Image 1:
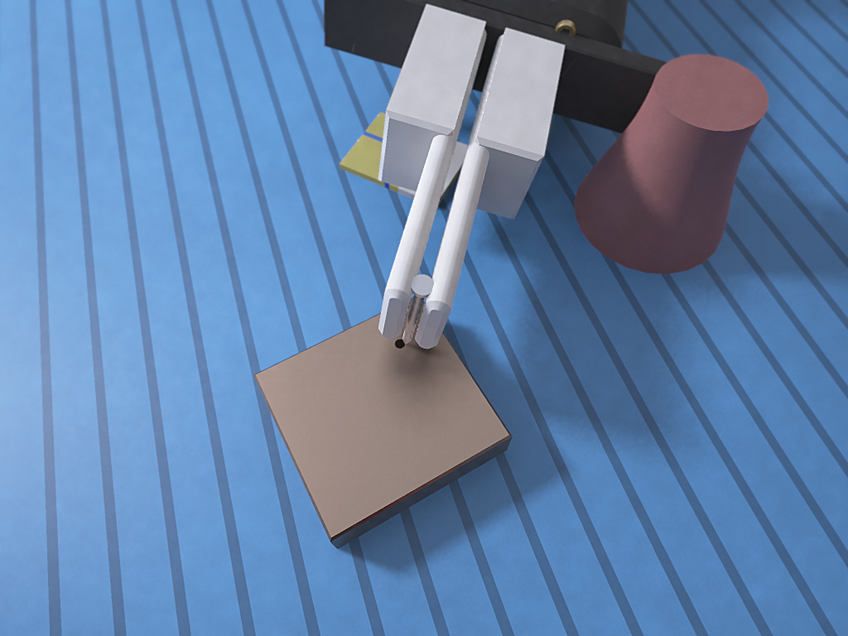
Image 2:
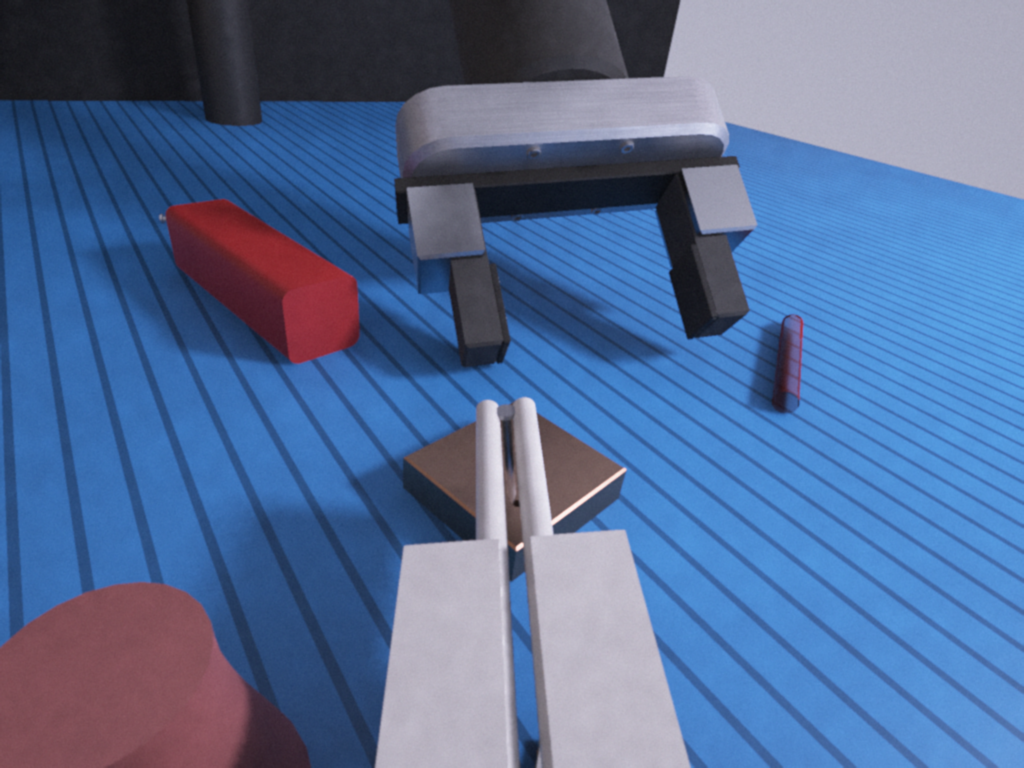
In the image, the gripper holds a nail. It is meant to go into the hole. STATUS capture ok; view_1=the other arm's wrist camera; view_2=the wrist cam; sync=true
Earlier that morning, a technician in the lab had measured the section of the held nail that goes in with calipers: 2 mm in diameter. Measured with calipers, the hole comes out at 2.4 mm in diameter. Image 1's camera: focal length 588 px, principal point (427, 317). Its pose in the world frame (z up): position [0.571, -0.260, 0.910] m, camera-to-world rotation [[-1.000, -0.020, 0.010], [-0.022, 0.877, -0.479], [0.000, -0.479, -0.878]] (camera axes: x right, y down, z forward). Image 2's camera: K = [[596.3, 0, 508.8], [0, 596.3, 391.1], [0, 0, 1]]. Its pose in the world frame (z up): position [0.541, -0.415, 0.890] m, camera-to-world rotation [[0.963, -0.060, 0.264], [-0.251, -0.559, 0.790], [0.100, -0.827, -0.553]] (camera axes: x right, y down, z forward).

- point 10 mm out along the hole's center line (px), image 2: (522, 471)
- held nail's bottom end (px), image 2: (512, 503)
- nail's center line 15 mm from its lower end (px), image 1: (414, 314)
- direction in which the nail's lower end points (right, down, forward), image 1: [-0.15, 0.44, 0.88]
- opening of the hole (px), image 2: (517, 503)
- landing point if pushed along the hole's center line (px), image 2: (512, 503)
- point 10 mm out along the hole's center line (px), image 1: (398, 323)
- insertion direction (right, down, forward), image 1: [0.00, 0.48, 0.88]
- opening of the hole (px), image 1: (399, 343)

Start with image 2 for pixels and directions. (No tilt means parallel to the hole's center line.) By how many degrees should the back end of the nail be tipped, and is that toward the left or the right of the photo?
8.7°, toward the right.

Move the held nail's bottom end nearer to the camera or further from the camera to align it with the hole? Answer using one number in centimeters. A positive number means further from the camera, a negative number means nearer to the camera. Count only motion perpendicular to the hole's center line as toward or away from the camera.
0.04

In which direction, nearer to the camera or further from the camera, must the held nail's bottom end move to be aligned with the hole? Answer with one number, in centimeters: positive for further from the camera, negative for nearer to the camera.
0.04

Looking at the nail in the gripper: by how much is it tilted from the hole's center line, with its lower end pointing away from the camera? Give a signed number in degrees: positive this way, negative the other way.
1.4
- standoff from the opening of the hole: 0.02 cm
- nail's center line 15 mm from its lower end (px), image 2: (508, 454)
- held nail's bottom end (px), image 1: (405, 343)
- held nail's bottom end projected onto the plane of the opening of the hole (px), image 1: (405, 344)
